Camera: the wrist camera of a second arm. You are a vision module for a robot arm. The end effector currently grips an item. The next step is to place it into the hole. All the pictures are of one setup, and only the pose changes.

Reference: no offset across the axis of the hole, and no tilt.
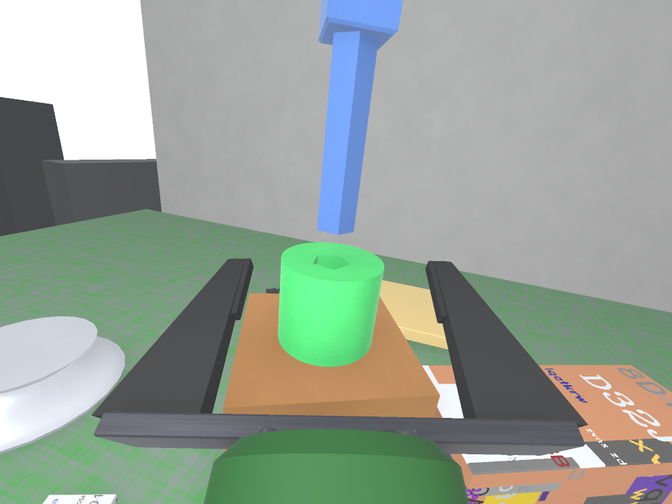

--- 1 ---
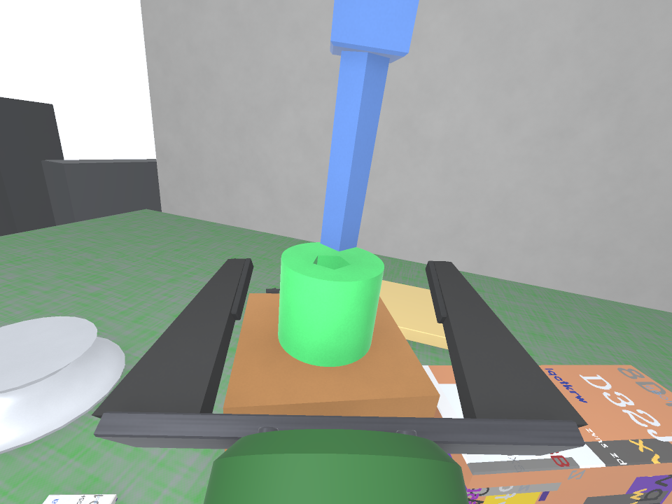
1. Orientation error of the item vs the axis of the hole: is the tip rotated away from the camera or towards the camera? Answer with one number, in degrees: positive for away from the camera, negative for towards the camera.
8
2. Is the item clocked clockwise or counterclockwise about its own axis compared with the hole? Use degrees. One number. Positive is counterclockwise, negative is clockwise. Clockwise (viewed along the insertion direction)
-7

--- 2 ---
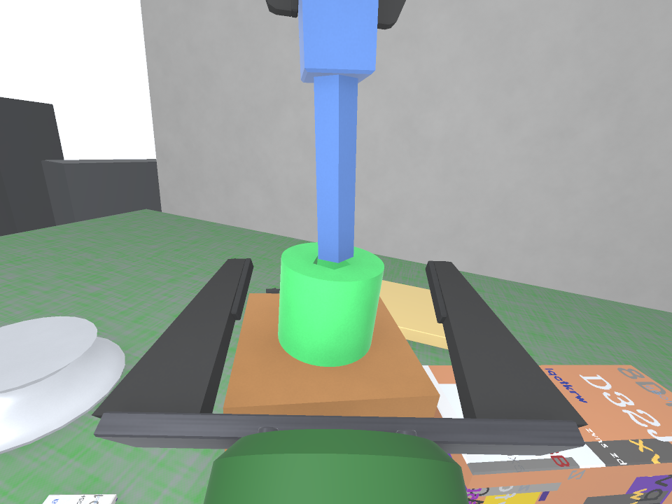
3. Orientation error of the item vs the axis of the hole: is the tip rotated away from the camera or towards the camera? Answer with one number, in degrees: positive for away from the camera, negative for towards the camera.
2
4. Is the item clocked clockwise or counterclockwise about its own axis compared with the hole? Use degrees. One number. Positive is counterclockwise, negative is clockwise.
0

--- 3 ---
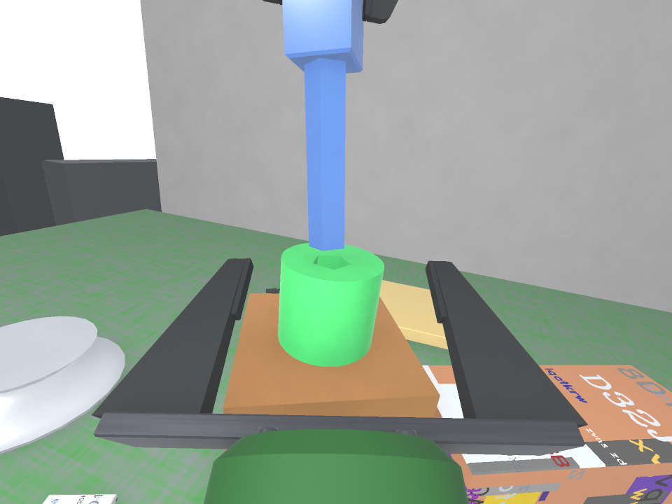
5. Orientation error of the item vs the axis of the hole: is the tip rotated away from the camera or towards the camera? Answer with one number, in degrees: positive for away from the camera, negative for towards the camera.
-4
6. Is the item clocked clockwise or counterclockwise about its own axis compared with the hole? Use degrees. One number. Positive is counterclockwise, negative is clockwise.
-24
